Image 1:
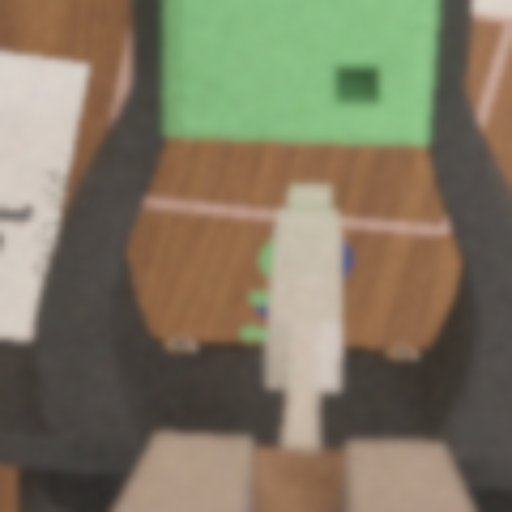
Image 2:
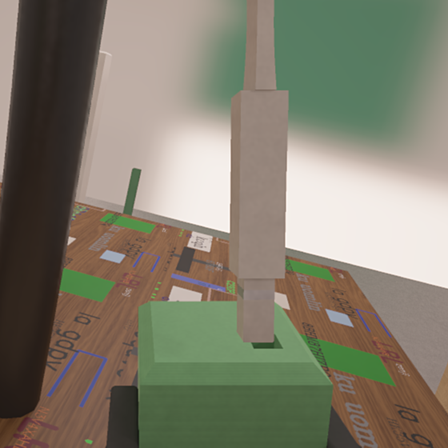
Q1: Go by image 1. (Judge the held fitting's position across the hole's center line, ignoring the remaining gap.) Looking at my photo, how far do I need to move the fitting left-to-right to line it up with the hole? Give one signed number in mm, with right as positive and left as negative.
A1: +5 mm

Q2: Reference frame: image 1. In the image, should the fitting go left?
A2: No

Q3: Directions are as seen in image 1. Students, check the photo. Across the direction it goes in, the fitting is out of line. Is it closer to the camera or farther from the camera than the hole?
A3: Farther

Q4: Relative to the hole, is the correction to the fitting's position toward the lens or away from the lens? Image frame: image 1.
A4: Toward the lens

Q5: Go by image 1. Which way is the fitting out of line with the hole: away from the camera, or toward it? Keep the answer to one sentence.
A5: It is out of line away from the camera.

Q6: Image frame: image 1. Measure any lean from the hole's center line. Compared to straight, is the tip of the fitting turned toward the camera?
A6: No
